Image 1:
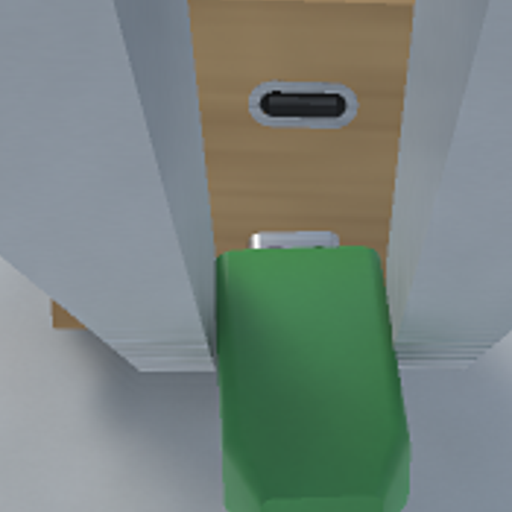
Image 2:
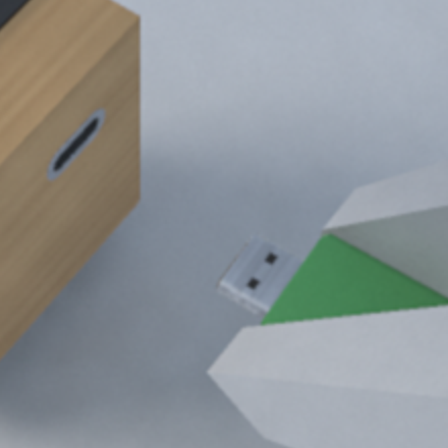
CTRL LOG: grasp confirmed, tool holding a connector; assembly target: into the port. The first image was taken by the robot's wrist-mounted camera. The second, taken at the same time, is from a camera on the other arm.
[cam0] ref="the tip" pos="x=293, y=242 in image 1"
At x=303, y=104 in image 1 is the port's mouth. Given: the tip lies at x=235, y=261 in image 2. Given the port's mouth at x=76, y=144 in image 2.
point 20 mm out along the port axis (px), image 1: x=306, y=212
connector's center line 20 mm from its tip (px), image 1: x=306, y=372
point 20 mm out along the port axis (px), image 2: x=221, y=233
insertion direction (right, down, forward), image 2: [-0.78, -0.48, 0.40]
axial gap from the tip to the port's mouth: 22.8 mm
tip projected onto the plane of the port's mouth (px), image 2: x=70, y=158
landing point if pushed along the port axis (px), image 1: x=290, y=118

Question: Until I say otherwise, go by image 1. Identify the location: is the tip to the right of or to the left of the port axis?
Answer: left

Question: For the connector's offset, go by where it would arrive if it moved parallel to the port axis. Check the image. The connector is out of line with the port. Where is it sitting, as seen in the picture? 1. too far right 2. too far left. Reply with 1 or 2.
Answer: 2

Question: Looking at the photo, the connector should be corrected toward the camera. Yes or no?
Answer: Yes

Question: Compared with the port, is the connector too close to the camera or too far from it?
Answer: Too far

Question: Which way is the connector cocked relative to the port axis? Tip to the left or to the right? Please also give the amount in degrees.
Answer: 2 degrees left

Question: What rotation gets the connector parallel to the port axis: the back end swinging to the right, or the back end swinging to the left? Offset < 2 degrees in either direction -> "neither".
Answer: left

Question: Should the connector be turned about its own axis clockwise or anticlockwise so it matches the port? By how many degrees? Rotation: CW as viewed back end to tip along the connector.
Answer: 3 degrees clockwise
